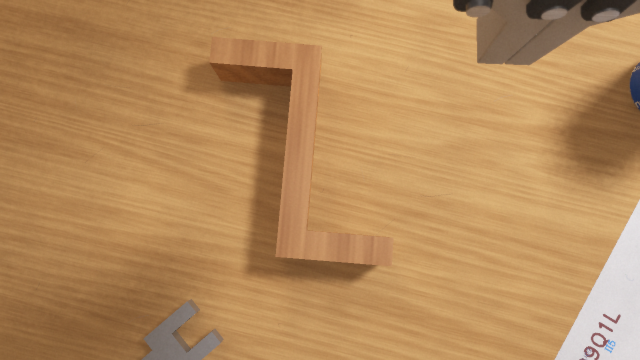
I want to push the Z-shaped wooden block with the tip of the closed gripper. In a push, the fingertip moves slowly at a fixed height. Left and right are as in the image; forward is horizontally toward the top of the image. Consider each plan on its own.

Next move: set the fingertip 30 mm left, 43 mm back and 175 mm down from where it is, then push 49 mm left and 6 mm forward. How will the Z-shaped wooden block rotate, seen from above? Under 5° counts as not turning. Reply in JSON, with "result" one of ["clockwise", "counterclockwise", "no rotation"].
{"result": "clockwise"}

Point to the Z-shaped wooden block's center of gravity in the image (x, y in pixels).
(300, 153)

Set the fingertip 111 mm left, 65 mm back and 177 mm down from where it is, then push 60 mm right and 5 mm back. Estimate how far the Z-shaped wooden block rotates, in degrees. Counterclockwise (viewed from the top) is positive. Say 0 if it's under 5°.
20

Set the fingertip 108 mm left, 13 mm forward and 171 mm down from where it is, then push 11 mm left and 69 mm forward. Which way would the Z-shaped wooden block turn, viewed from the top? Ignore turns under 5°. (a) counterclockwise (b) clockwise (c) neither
b

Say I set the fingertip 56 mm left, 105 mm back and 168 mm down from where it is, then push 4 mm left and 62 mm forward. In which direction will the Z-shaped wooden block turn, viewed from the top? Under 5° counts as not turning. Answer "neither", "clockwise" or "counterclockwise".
neither
